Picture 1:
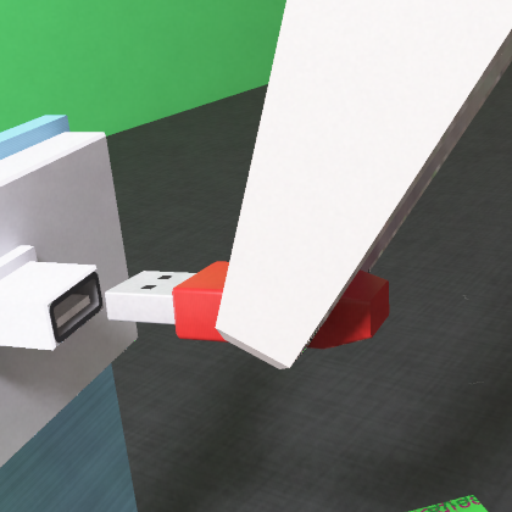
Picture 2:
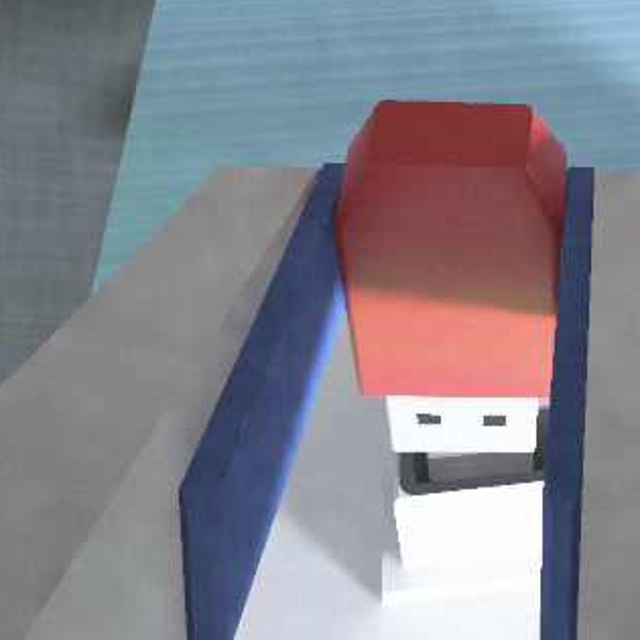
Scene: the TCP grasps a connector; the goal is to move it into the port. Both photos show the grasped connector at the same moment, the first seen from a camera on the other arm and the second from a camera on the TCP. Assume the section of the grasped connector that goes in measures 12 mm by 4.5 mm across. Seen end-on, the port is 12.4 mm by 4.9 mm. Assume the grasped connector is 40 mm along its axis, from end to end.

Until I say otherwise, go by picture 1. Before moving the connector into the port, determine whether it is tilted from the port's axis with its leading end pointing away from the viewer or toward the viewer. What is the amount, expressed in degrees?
1.4 deg away
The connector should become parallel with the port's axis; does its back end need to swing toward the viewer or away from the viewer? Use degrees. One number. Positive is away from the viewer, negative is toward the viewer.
1.4
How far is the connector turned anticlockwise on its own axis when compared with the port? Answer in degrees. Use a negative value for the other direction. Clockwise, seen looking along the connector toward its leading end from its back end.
-6.5
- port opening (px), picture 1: [77, 306]
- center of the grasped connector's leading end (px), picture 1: [125, 294]
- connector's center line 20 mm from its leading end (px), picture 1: [245, 301]
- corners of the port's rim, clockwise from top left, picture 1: [52, 308], [94, 277], [99, 304], [58, 337]
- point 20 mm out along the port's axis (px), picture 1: [192, 315]
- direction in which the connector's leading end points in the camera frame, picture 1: [-0.94, -0.05, 0.34]
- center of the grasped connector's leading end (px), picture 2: [466, 427]
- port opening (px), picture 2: [480, 450]
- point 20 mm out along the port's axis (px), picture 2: [471, 329]
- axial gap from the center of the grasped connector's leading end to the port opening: 8.5 mm
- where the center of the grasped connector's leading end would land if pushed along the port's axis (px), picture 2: [469, 475]
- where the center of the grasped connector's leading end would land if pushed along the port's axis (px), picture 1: [78, 291]
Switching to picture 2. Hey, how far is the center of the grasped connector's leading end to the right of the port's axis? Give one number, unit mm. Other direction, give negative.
-1.1
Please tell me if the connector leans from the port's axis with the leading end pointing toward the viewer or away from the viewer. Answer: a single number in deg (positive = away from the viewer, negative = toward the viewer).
1.4
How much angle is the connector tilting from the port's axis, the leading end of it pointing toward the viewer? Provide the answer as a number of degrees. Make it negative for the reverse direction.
-1.4
